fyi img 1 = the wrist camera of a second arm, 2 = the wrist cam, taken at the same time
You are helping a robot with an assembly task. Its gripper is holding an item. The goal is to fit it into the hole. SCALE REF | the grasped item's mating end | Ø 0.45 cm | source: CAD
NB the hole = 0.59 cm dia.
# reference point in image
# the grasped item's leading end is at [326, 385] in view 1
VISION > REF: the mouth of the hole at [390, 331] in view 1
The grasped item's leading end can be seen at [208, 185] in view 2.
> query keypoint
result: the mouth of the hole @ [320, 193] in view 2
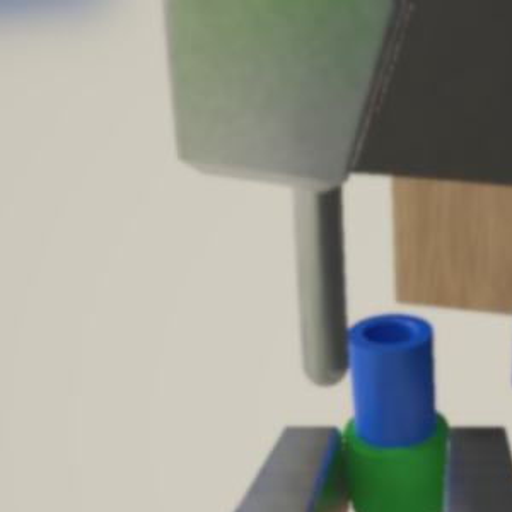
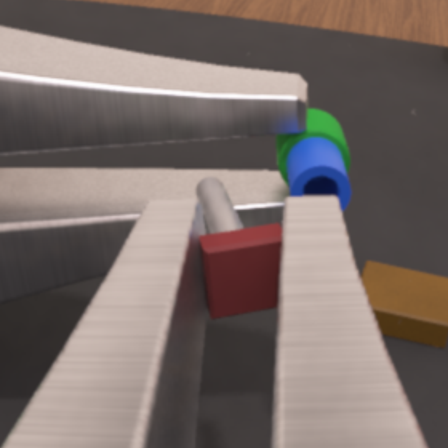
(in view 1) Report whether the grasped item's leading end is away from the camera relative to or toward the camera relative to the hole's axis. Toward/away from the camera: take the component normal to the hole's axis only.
toward
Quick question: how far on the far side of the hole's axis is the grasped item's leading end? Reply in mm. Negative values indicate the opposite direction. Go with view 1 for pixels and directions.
-17.0
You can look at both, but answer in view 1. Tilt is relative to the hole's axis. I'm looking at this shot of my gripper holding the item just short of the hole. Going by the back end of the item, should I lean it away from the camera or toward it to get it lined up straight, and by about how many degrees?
Toward the camera, 12°
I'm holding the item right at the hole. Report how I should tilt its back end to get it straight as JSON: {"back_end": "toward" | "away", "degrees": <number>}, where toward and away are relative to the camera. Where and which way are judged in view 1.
{"back_end": "toward", "degrees": 12}
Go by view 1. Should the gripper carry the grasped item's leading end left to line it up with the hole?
no
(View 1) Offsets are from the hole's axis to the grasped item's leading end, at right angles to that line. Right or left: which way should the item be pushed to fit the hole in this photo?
It should be pushed to the right.
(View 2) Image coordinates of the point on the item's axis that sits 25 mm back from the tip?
[240, 261]
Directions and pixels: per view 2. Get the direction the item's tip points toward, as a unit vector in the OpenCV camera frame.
[-0.31, -0.40, 0.86]
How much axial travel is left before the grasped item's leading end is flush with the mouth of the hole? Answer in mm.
3.0 mm
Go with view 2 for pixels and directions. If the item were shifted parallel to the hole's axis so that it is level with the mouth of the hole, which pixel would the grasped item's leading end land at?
[208, 177]
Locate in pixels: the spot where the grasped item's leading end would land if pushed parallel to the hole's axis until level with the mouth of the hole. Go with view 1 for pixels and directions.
[329, 413]
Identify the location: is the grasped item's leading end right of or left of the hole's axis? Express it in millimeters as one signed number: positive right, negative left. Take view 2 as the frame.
-17.9
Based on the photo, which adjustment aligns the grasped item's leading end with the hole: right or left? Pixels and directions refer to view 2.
right
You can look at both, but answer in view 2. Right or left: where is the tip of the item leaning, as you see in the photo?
left
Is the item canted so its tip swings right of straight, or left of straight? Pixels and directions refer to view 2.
Left
